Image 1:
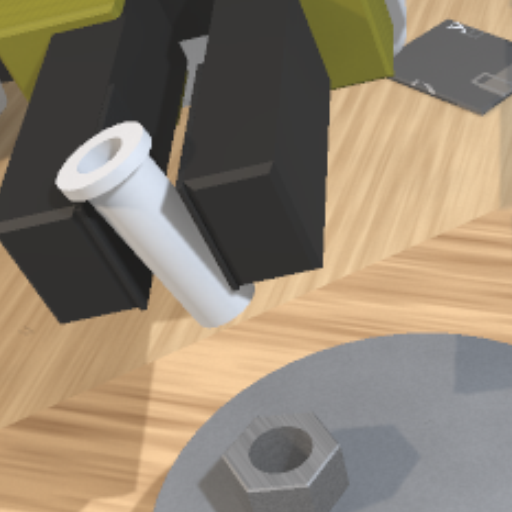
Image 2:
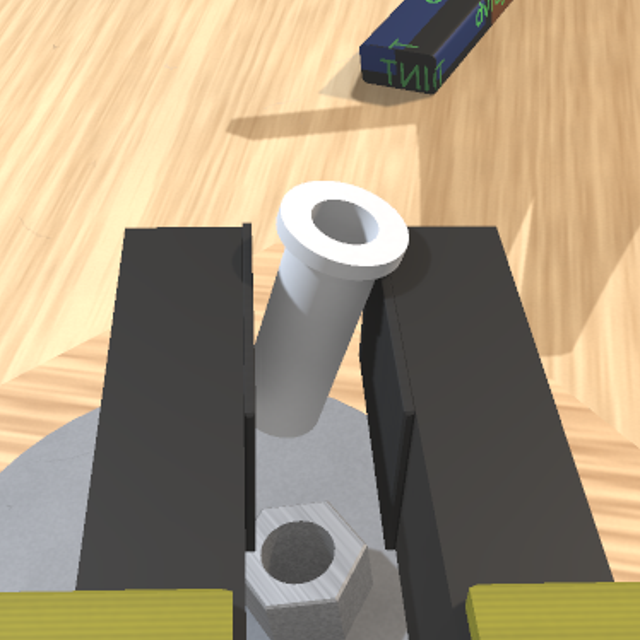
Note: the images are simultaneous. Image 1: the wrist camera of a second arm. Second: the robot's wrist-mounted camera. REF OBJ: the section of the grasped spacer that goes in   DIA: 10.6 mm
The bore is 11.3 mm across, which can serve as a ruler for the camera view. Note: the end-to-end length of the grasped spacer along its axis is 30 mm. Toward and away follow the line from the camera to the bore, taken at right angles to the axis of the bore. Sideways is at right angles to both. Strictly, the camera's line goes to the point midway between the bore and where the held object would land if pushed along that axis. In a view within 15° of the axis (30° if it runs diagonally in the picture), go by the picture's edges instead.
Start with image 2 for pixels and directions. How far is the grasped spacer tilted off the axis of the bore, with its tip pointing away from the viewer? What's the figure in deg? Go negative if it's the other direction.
4
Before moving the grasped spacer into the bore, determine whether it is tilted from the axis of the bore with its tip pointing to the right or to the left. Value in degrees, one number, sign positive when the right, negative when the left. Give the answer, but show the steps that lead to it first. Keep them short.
Tip at [279, 405]
30 mm back along its center line: [344, 223]
If it were straight, that would be at [238, 219]
The difference has a component of 102.7 px to the right
At about 9.3 px/mm, that's 102.7 / 9.3 = 11.0 mm
Its back end leans asin(11.0 / 30) = 22° that way, so its tip points to the left
=> -22
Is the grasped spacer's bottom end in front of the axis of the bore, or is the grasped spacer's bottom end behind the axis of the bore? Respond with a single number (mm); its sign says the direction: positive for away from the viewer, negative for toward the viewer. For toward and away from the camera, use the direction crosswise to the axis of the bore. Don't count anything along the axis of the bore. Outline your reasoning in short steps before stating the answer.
Image 2: tip at [279, 405], bore at [297, 551]
Image 1: tip at [226, 302], bore at [280, 449]
Let g be the gap along the axis, d the offset away from image 2's camera, and s the offset to the right in image 2
s ≈ 1.9 mm
In image 2 it looks 18.3 mm out along the axis: 0.57 g + 0.82 d - 0.01 s = 18.3
In image 1 it looks 24.5 mm out along the axis: 0.7 g - 0.71 d + 0.1 s = 24.5
Solving: g = 33.7 mm, d = -1.1 mm
=> -1.1
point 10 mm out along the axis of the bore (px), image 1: [269, 410]
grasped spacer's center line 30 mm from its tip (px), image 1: [100, 156]
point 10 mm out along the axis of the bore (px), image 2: [288, 512]
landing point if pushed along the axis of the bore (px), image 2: [311, 555]
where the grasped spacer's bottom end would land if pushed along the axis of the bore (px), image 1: [269, 446]
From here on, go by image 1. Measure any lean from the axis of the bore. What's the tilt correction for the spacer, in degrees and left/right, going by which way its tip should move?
21° left
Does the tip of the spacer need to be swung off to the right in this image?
No.
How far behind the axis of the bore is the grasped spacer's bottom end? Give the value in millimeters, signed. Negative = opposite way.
1.5
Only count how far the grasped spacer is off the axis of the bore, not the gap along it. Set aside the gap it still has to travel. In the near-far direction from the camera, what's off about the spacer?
It's too far from the camera.
